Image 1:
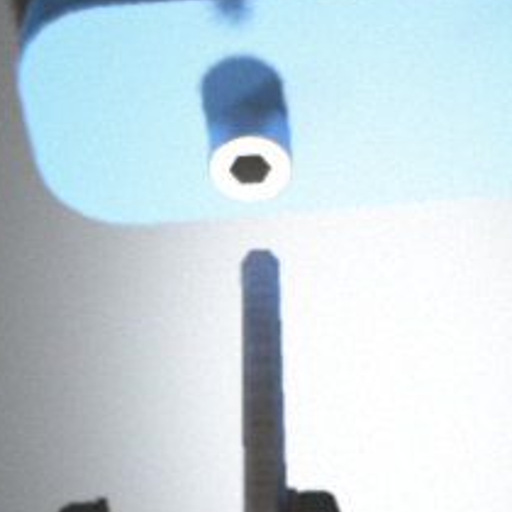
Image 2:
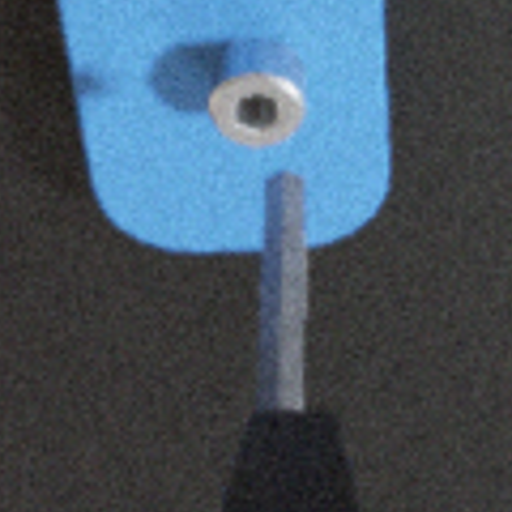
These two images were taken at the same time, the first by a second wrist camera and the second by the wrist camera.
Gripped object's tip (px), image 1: (260, 259)
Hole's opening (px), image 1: (250, 169)
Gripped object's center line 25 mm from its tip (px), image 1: (264, 456)
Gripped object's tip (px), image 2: (285, 184)
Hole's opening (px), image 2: (256, 113)
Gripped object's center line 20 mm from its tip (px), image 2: (281, 357)
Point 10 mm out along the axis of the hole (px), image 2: (252, 187)
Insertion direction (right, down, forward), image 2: [-0.03, -0.68, 0.73]
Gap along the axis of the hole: 10.5 mm
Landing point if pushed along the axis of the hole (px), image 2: (287, 106)
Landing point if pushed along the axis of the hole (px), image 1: (258, 190)
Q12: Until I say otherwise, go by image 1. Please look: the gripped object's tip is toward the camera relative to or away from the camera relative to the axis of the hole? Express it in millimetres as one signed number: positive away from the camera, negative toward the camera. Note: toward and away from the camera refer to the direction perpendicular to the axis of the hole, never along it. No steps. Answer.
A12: 2.8
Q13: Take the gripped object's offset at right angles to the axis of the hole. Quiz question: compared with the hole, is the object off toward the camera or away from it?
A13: Away from it
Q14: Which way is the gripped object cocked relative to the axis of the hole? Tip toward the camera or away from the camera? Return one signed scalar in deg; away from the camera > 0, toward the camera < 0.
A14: 0.0
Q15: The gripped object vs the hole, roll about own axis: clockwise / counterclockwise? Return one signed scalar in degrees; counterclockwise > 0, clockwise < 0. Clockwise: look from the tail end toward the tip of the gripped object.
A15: -1.5
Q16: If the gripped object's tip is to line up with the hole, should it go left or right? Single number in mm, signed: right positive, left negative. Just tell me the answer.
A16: -0.8
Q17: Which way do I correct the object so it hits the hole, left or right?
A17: left
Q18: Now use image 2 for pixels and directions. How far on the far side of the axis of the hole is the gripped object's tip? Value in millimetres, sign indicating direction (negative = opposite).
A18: -0.9
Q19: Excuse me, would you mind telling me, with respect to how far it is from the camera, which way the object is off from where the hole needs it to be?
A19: Too near the camera
